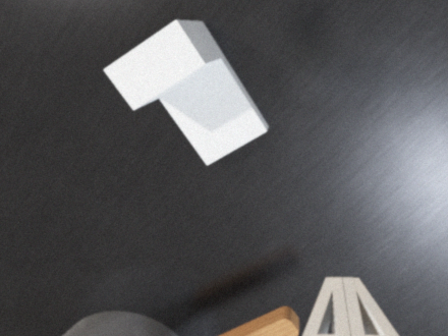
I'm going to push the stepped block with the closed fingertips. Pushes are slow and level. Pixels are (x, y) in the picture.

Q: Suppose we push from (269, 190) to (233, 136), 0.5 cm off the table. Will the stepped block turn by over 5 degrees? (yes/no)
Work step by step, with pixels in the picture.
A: In the picture, it goes mostly up.
The center of mass is at (187, 81). Projected to the push's height, it's at (193, 78).
The push's line passes through the center of mass.
Pushing up, through the center of mass, slides it with almost no turn.
Answer: no
